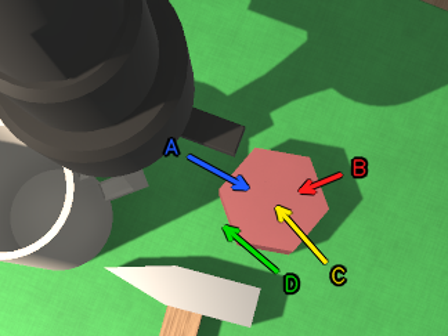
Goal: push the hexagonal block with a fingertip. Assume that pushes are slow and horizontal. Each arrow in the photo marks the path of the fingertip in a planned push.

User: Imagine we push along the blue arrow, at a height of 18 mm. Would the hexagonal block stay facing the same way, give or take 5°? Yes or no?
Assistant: Yes
